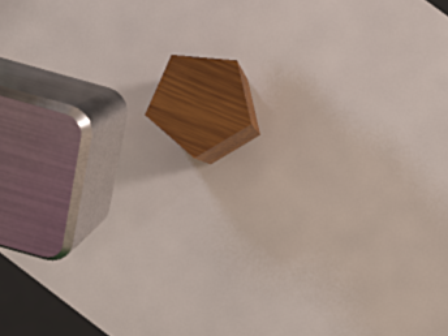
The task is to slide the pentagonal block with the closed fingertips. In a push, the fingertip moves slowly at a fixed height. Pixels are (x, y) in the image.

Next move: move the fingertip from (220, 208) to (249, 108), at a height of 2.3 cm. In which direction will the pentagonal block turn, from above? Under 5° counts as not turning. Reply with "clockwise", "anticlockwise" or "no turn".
anticlockwise
